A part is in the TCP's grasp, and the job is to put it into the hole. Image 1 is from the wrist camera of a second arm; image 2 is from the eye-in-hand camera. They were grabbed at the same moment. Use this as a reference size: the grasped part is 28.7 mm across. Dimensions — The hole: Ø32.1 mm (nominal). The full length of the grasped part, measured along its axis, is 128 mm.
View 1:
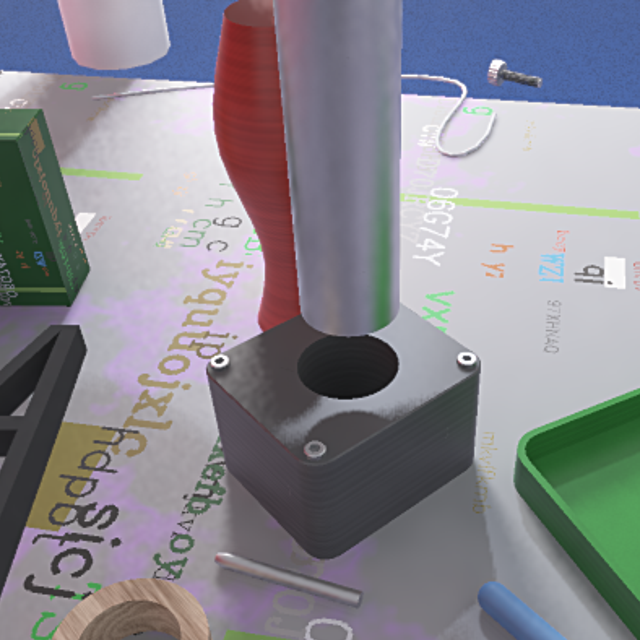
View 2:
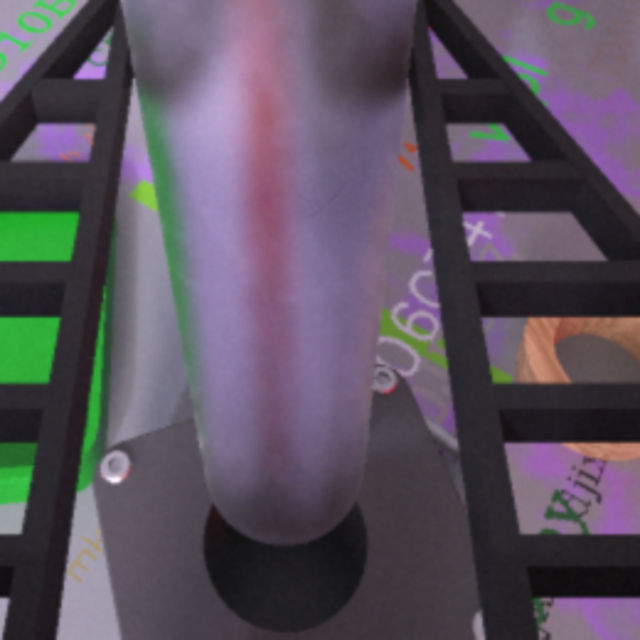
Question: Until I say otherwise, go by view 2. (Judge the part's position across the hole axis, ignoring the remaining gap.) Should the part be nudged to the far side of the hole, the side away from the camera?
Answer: No
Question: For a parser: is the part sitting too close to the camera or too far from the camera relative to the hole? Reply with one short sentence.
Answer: It is too far from the camera.
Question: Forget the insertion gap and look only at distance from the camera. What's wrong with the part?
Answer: Too far from the camera.
